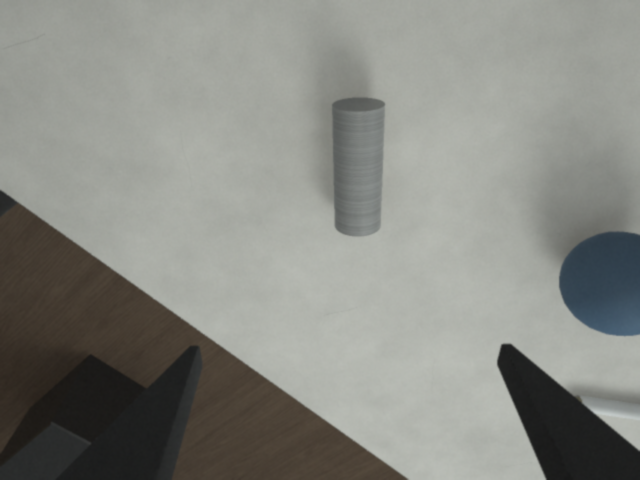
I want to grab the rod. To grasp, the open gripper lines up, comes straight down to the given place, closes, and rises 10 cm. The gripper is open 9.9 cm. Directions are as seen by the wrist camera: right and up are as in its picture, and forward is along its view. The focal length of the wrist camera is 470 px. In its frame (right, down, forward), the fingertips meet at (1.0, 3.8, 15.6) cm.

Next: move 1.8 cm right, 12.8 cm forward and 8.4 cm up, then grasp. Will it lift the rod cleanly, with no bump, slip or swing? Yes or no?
Yes
